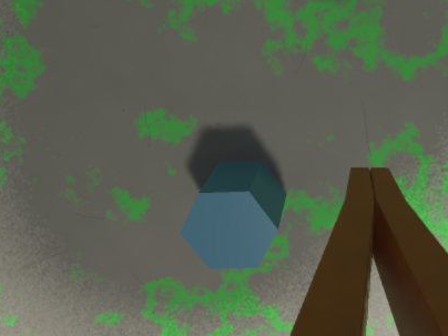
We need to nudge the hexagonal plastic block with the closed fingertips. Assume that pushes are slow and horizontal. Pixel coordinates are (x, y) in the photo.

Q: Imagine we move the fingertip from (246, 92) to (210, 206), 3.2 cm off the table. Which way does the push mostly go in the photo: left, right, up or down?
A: down

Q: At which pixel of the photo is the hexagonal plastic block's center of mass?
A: (237, 212)

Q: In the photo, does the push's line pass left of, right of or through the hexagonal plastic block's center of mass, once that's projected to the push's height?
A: Left of it

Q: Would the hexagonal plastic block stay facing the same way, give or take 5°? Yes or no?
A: No
